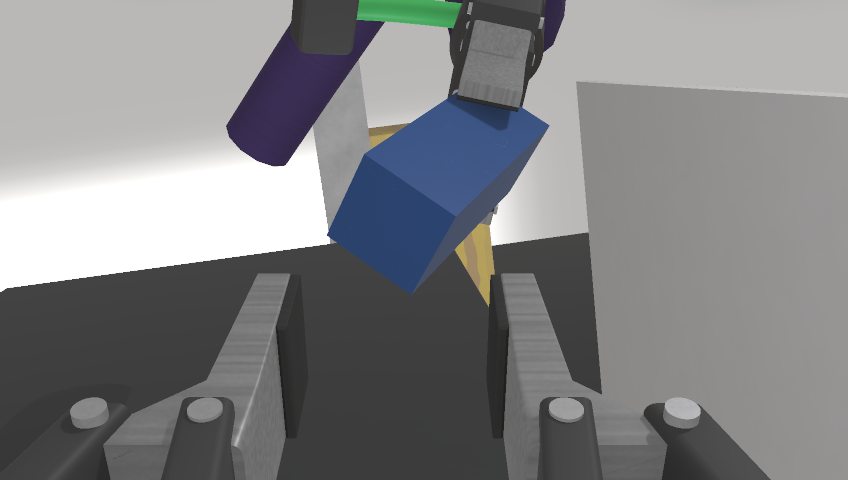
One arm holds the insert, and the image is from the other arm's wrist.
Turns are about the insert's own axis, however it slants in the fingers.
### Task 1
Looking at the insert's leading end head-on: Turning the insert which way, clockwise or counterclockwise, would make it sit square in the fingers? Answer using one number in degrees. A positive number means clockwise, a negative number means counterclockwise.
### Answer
-15.6

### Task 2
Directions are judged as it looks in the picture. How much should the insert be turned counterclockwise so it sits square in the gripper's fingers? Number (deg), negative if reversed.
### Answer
+15.6
